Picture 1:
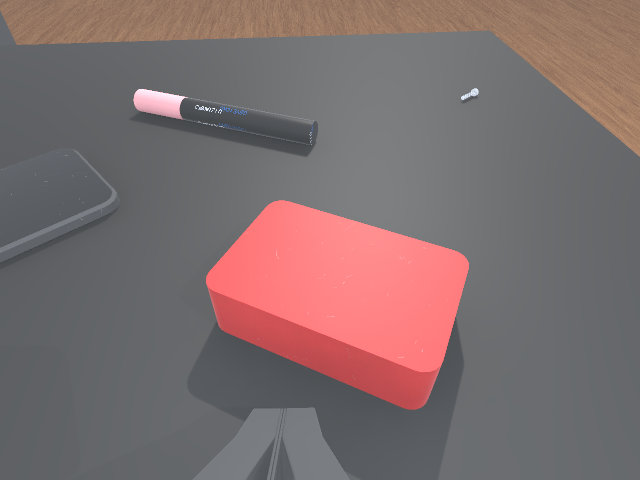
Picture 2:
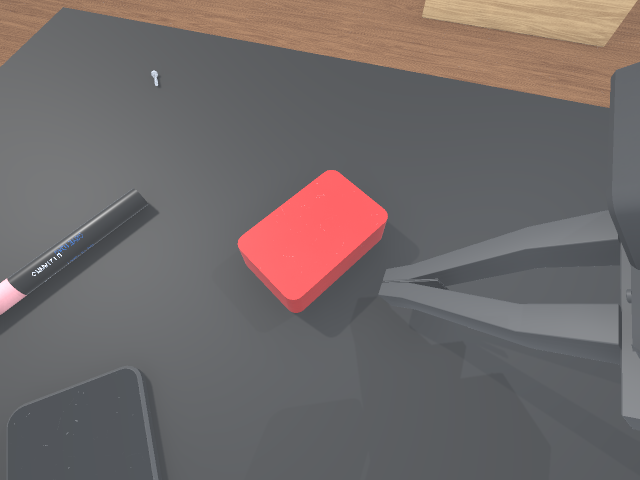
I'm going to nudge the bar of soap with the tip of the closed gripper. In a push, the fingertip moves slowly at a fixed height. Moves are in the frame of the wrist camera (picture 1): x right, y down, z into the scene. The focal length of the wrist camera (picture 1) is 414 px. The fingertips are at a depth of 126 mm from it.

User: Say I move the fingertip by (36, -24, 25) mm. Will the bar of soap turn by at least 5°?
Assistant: Yes.
